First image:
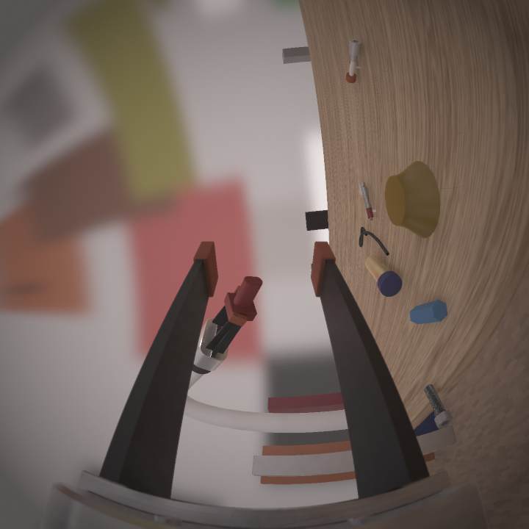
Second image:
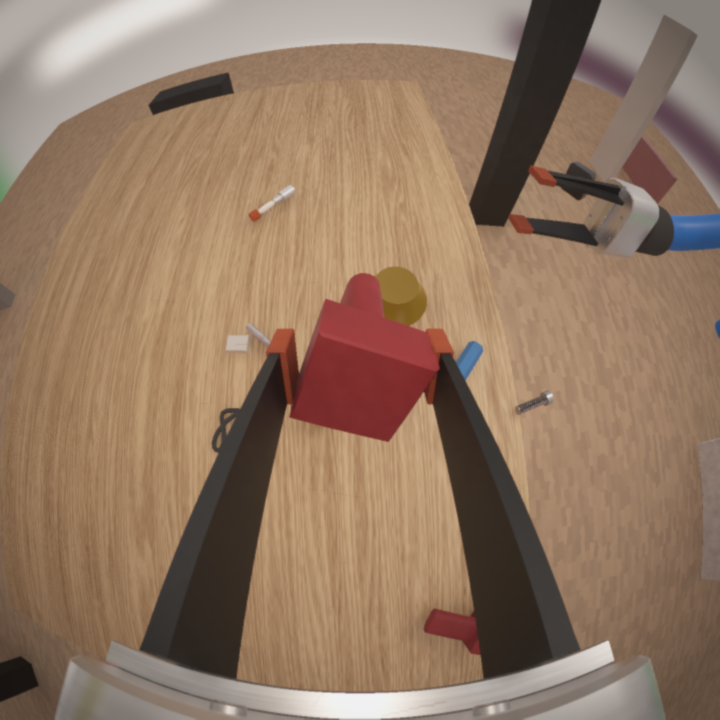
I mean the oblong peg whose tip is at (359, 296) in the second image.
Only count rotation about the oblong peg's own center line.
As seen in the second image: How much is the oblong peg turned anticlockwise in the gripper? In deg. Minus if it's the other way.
-21
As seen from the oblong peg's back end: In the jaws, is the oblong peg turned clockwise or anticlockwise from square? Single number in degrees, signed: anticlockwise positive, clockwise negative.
-21
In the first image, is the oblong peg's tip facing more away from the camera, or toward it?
Toward
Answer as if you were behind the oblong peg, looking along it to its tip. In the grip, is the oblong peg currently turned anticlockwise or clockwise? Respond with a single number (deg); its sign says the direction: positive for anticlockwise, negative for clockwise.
-21
